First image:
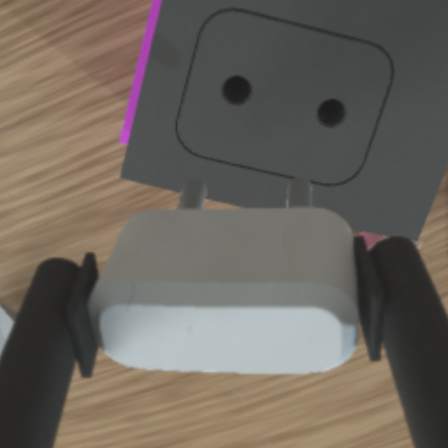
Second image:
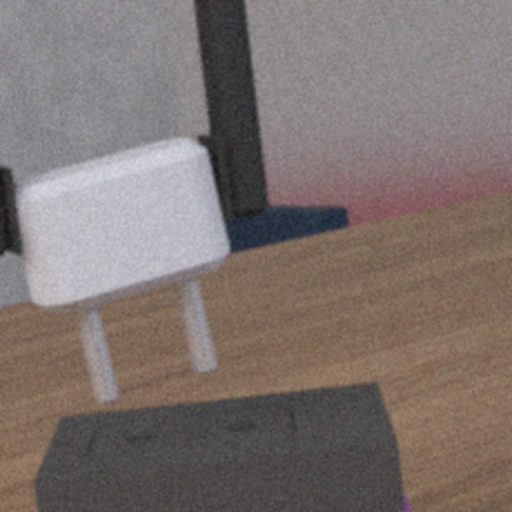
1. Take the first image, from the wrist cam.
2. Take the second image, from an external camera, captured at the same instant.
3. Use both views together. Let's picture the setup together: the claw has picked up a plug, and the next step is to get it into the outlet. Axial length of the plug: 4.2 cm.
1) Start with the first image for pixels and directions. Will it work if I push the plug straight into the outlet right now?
No. Swing the plug's rear end 7 degrees right, pivoting on its tip. Roll it 19 degrees clockwise, as seen from its rear end. Shift the plug 9 mm right and 11 mm towards the camera. Then guide it straight in.
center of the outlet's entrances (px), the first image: (284, 101)
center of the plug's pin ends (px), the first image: (247, 187)
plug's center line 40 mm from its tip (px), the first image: (220, 331)
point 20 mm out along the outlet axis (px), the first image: (294, 143)
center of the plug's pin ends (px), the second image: (157, 385)
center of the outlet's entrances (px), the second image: (191, 432)
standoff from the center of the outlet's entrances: 12 mm
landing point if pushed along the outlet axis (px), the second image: (166, 452)
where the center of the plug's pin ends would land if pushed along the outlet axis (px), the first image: (245, 158)

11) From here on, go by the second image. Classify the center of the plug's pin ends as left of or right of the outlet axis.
left

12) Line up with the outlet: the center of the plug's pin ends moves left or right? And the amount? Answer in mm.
right, 5 mm

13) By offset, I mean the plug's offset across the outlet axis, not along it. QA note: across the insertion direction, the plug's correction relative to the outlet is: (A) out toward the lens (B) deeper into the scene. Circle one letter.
B

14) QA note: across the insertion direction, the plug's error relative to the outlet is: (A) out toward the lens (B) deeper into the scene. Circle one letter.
A
